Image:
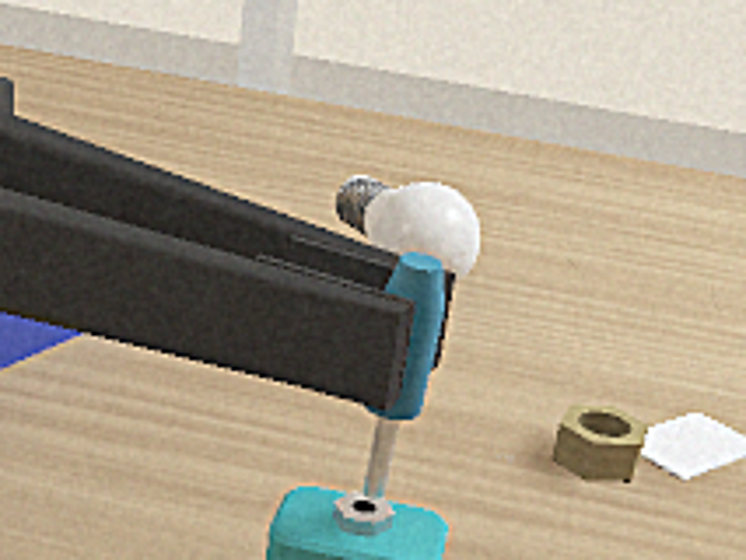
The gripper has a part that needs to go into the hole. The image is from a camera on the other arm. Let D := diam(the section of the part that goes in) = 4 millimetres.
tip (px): [373, 494]
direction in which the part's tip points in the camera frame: [-0.17, 0.83, 0.53]

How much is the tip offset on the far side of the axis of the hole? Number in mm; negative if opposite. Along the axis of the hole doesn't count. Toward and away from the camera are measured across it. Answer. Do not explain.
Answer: 0.2
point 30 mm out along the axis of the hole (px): [386, 349]
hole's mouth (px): [364, 507]
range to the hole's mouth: 22.5 cm
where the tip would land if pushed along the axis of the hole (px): [371, 507]

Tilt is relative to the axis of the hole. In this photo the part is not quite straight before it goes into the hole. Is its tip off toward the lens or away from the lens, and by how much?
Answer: Away from the lens, 3°

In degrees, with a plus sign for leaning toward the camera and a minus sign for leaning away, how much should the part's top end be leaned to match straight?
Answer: -3°
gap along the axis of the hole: 2.6 mm
